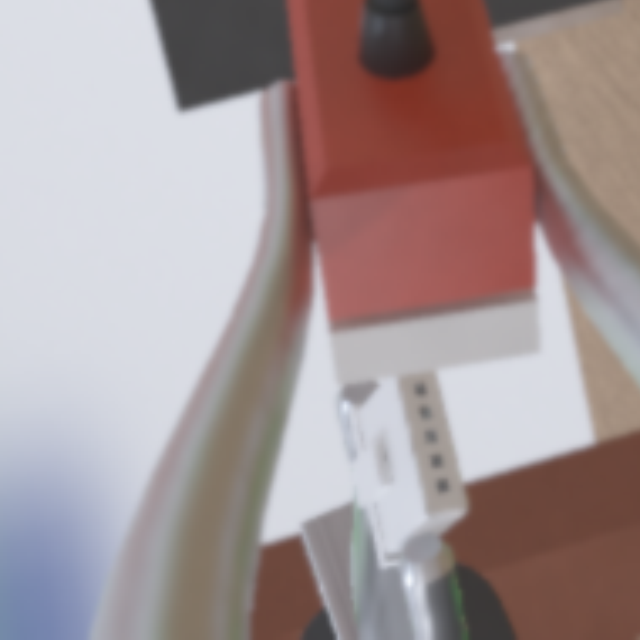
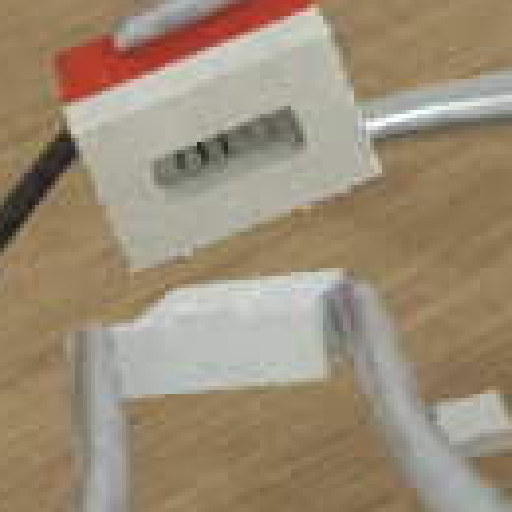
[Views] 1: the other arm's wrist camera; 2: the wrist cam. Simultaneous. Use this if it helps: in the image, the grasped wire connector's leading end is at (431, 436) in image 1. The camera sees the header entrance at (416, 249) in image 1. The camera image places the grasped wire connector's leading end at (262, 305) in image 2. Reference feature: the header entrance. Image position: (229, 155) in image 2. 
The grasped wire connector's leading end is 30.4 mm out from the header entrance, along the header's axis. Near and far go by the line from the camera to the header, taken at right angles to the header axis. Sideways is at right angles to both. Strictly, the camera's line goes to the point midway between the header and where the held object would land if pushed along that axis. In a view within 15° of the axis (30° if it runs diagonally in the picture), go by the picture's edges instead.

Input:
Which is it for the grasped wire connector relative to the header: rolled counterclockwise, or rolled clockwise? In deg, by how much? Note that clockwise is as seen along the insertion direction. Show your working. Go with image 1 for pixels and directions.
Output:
Across its leading end, its midline runs from (414, 363) to (449, 513)
Matched to the header, that would run from (423, 363) to (439, 514)
So it's rolled about 8° clockwise
Final answer: Clockwise, 8 deg
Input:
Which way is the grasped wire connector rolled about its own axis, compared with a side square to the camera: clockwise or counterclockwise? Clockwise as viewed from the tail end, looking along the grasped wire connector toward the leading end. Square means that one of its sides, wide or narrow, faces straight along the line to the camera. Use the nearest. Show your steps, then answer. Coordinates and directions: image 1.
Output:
Across its leading end, its midline runs from (414, 363) to (449, 513)
Square to the camera, that would run from (382, 379) to (482, 495)
So it's rolled about 32° counterclockwise
Final answer: Counterclockwise
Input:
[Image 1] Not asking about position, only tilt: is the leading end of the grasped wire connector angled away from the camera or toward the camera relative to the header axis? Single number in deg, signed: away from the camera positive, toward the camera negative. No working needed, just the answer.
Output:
-19
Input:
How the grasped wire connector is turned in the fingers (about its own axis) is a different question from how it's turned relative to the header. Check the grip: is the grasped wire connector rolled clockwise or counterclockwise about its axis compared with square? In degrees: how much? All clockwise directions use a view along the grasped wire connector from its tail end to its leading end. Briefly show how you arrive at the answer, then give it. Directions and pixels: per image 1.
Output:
Across its leading end, its midline runs from (414, 363) to (449, 513)
Square in the fingers, that would run from (412, 364) to (450, 513)
So it's rolled about 1° counterclockwise
Final answer: Counterclockwise, 1 deg
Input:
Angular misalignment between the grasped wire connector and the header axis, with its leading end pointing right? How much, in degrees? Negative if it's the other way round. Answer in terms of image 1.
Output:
+22
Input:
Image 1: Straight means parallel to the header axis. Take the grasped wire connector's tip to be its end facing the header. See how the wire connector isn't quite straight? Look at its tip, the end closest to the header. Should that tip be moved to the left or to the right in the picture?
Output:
Left
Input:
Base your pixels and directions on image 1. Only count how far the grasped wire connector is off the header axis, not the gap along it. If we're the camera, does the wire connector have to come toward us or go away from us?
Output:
toward us
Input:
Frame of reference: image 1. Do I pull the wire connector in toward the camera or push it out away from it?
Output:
Pull it in toward the camera, 2.3 mm.
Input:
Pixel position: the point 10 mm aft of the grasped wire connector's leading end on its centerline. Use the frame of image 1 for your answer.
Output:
(400, 468)
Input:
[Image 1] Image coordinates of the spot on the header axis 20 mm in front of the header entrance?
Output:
(430, 388)
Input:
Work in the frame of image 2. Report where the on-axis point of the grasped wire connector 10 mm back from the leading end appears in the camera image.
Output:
(231, 337)
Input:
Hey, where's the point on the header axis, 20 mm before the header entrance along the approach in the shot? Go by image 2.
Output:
(265, 243)
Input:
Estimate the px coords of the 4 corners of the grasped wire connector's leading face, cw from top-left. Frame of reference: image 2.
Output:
(173, 286), (343, 267), (354, 324), (183, 342)
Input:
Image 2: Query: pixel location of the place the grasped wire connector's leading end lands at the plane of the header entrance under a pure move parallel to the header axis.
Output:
(208, 161)
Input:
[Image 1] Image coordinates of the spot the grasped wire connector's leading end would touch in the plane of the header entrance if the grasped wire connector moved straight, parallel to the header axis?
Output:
(410, 231)
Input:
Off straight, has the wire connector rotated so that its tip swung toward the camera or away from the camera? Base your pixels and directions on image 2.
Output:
Away from the camera
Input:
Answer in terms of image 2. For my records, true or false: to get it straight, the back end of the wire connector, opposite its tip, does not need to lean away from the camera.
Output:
False
